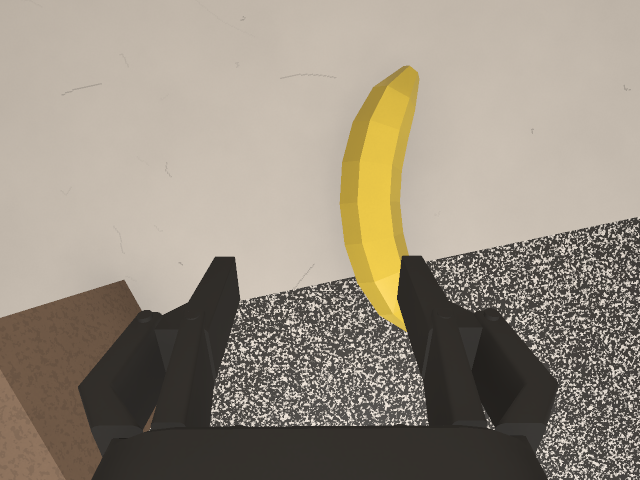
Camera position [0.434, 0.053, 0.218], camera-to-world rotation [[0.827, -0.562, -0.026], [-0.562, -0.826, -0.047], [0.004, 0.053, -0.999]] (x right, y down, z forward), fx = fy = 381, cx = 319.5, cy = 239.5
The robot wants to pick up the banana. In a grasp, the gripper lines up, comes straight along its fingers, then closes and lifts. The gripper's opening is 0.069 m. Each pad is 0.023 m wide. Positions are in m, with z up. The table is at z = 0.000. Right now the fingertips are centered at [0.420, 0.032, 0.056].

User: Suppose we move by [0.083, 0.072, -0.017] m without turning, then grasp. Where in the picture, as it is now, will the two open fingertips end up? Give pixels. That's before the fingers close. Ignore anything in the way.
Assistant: [304, 42] and [455, 42]

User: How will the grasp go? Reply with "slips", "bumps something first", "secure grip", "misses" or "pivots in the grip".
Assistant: misses

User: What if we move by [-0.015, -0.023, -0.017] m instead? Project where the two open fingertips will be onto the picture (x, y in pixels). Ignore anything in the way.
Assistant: [246, 331] and [391, 330]

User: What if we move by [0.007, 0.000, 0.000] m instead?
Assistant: [250, 270] and [412, 269]
